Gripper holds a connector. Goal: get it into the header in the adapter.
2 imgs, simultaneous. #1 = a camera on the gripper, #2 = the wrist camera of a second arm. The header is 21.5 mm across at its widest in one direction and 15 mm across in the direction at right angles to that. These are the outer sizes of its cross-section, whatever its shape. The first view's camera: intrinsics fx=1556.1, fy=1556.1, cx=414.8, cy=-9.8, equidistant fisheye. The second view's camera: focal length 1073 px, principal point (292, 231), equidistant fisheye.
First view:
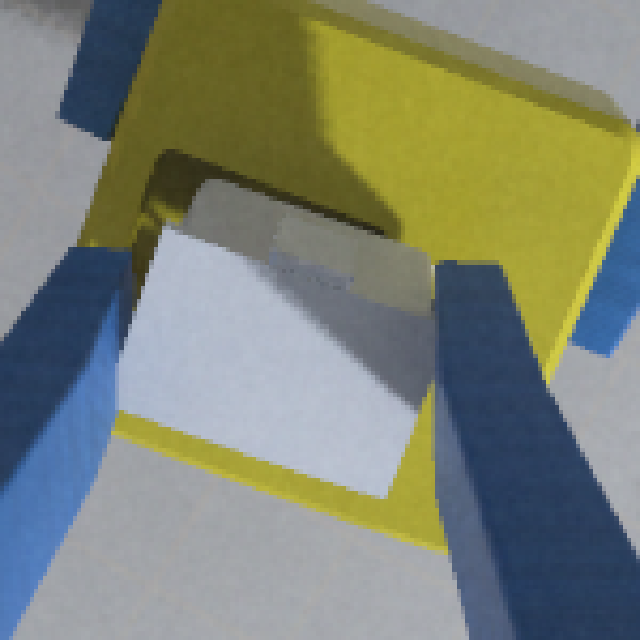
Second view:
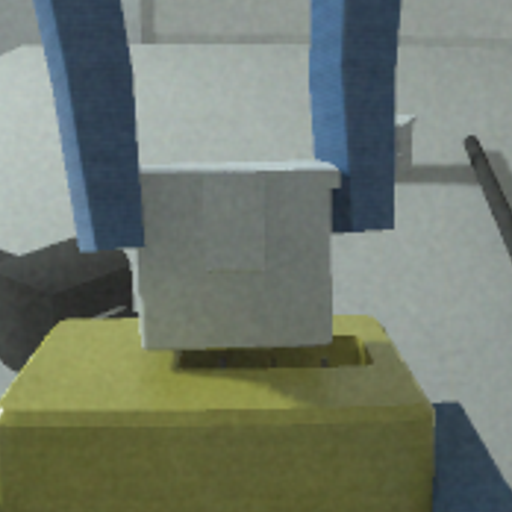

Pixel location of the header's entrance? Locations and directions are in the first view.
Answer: (248, 265)
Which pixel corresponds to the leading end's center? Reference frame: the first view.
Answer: (293, 290)
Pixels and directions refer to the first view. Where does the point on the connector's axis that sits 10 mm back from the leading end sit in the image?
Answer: (285, 327)
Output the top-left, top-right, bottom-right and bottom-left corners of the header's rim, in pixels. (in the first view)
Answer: (161, 143), (393, 232), (333, 383), (106, 297)
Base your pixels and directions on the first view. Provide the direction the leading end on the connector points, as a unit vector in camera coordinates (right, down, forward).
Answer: [-0.01, -0.12, 0.99]
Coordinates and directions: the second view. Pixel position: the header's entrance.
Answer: (274, 351)
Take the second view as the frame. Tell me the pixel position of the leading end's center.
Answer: (235, 334)
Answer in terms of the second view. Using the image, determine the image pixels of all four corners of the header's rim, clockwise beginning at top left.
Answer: (183, 338), (360, 335), (375, 366), (177, 369)
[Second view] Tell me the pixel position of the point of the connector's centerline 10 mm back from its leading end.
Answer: (233, 248)
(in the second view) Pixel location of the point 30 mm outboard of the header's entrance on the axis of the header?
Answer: (271, 89)
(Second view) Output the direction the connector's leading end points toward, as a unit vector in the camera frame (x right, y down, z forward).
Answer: [0.02, 0.99, 0.13]
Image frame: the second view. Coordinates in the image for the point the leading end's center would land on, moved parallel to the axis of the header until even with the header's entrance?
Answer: (236, 352)
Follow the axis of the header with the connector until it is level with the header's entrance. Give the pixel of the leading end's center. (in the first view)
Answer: (295, 283)
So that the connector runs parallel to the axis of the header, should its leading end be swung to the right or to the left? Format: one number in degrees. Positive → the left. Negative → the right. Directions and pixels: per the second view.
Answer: 1
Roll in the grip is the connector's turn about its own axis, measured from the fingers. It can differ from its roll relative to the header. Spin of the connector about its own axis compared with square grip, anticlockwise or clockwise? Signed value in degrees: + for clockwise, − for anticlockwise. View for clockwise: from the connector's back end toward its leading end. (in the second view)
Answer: 18
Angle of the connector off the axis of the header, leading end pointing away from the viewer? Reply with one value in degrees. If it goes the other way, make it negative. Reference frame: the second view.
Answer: 0
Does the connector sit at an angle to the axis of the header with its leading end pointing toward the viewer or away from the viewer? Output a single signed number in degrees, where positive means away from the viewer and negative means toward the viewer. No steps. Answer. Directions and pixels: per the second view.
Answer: 0
